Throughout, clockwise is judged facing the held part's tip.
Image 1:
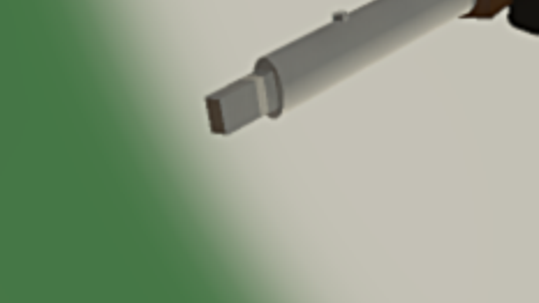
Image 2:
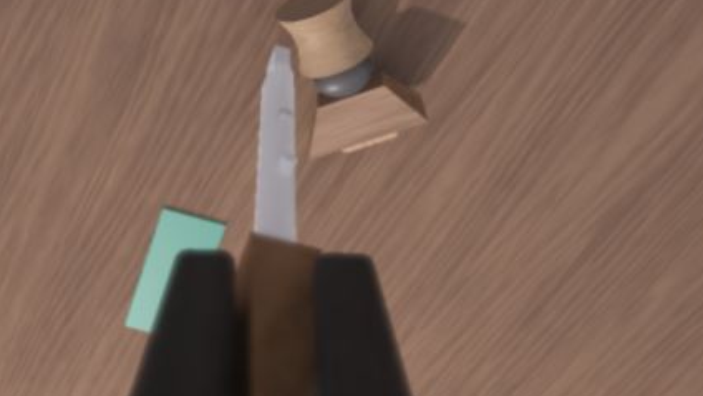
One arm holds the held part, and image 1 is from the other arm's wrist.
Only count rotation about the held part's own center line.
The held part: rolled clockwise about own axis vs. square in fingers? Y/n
No
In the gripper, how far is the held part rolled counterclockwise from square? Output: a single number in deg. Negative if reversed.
16
